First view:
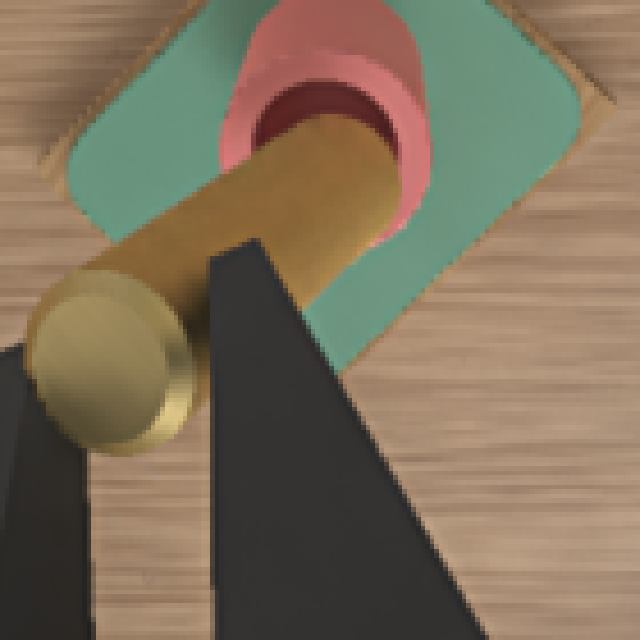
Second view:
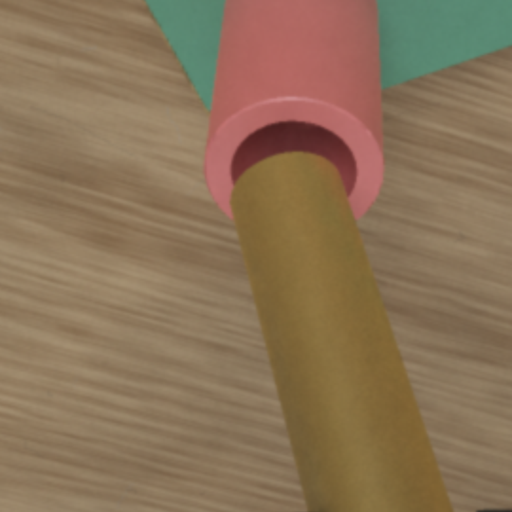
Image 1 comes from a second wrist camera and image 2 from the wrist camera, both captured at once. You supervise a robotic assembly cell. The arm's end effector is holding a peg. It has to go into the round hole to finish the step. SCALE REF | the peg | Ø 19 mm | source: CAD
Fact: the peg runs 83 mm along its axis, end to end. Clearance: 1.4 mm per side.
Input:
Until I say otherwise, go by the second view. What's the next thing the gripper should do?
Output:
Tilt the peg's back end 14° to the left and 7° nearer to the camera, pivoting on its leading end. Shift the peg 1.6 mm to the right and 2.4 mm further from the camera. Then guide it straight in.

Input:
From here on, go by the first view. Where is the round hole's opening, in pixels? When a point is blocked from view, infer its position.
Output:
[324, 152]

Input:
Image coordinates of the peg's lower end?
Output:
[340, 178]

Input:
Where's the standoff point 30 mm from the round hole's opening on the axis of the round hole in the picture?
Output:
[318, 213]

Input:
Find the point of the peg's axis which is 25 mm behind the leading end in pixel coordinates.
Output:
[284, 222]

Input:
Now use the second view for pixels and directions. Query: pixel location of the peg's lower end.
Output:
[283, 185]

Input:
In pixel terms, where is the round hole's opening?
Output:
[293, 172]

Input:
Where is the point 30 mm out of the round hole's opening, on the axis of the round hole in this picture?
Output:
[288, 290]

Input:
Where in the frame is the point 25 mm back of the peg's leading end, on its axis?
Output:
[316, 298]

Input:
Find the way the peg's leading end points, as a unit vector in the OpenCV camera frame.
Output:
[-0.25, -0.65, 0.71]

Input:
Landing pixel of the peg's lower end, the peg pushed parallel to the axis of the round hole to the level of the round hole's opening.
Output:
[285, 160]

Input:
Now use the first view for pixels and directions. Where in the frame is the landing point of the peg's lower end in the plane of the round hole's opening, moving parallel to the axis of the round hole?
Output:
[341, 165]

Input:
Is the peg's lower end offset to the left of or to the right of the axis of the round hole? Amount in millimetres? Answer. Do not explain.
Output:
2.5 mm right

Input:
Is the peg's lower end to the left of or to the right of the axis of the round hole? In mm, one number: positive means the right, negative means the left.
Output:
2.5

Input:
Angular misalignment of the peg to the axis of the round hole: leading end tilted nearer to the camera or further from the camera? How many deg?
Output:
0°
